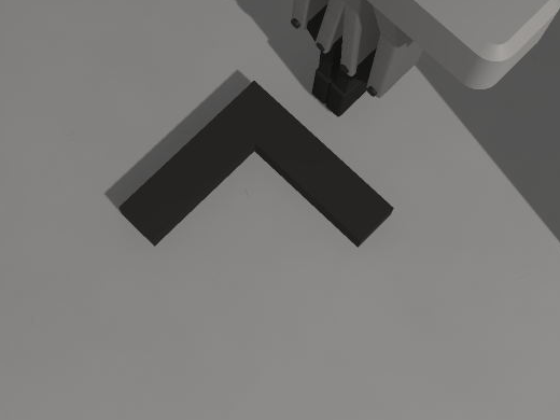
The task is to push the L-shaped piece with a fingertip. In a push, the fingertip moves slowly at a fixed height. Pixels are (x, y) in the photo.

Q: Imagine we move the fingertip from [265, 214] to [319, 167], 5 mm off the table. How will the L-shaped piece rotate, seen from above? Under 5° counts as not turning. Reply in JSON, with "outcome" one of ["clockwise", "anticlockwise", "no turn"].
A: {"outcome": "anticlockwise"}
